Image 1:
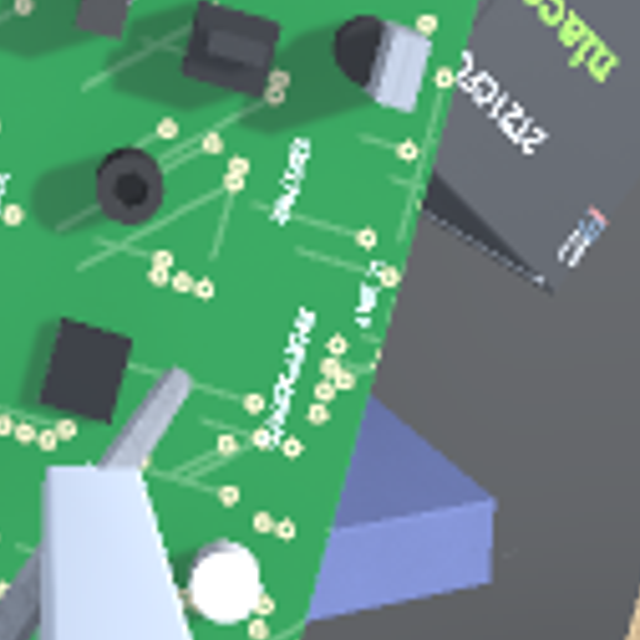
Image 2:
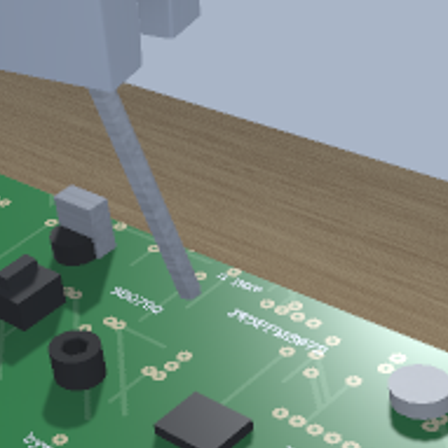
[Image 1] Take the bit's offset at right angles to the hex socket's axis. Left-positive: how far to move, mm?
2.9 mm
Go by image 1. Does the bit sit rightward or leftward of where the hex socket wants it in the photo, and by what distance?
Rightward, 2.9 mm
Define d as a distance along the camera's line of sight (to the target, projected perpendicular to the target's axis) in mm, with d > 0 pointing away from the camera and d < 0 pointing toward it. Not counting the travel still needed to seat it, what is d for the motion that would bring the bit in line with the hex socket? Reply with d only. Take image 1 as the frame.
-16.8
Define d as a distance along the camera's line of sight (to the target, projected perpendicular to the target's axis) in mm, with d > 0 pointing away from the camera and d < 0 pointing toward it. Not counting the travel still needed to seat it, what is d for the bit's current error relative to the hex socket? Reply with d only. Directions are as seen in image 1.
16.8
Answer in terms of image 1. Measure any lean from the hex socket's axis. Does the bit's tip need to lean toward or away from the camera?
It needs to lean toward the camera.
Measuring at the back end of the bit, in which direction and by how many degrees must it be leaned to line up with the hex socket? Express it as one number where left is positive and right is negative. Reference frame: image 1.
-15°
